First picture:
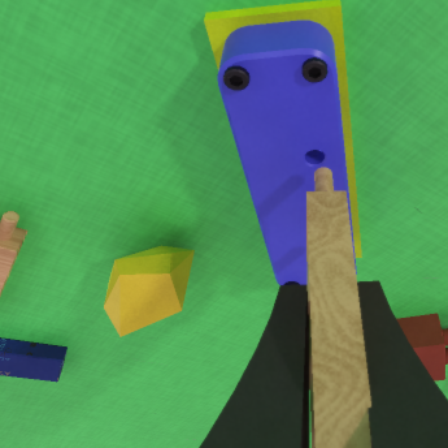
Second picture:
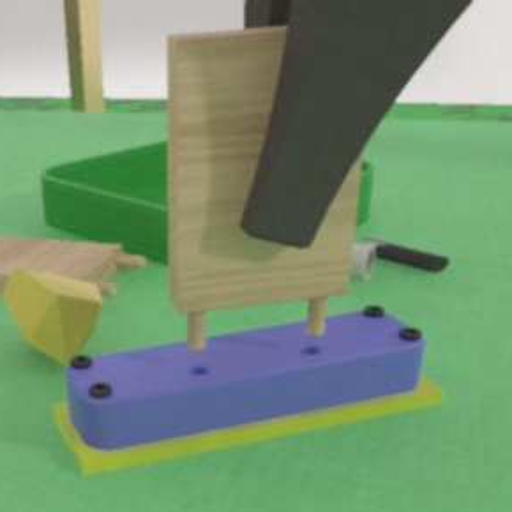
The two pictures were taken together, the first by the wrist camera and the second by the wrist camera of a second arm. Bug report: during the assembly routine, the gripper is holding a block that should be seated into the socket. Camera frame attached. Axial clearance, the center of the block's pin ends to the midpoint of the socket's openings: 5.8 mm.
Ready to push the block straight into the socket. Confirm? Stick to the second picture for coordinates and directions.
Not yet. Roll the block 7 degrees counterclockwise, as seen from its back end. Then push it straight in.
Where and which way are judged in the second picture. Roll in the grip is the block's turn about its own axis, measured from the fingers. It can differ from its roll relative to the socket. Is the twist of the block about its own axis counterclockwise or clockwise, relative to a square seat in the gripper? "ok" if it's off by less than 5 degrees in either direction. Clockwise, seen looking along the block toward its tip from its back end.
ok
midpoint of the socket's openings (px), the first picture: [321, 198]
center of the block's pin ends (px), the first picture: [322, 212]
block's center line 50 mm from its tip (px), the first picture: [333, 380]
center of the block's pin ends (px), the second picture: [255, 341]
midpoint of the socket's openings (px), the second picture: [255, 359]
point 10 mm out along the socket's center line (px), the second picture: [256, 327]
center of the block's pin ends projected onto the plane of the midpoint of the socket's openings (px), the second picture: [255, 359]
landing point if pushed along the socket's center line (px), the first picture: [321, 198]
